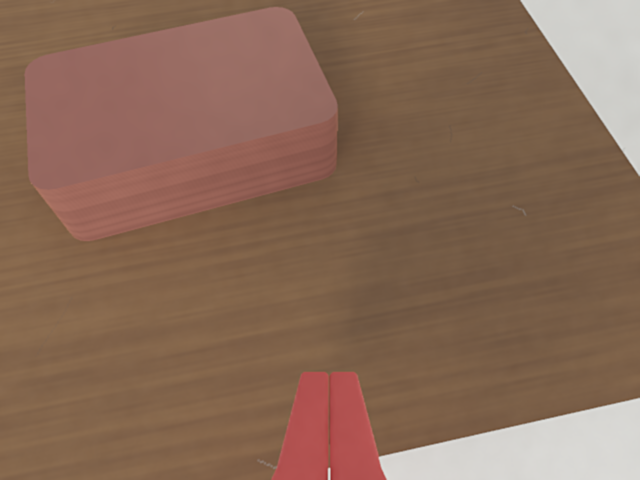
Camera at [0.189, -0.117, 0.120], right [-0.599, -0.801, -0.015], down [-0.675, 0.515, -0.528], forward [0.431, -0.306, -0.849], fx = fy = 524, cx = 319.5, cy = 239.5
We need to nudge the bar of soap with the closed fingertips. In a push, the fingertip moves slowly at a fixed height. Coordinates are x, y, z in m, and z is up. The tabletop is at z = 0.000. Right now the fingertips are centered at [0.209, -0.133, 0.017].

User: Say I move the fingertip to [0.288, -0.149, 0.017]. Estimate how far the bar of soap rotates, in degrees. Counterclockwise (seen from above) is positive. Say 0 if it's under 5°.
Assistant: 0

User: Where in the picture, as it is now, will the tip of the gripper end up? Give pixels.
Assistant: [197, 129]

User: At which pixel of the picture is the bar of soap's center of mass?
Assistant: [186, 117]

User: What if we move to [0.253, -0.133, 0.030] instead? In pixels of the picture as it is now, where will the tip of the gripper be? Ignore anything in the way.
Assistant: [201, 220]

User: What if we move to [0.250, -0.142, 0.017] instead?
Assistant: [251, 240]
